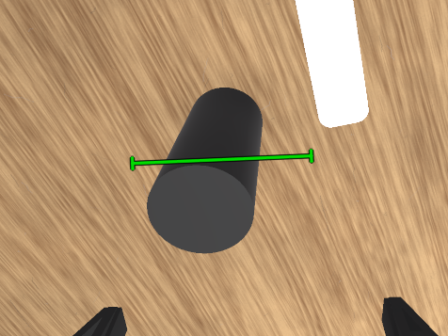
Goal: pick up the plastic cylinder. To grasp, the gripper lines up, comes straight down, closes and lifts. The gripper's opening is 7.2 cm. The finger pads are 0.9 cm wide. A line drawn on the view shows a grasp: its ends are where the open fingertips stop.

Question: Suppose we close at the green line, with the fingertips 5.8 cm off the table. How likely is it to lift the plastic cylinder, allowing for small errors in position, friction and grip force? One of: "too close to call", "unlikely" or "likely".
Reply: likely
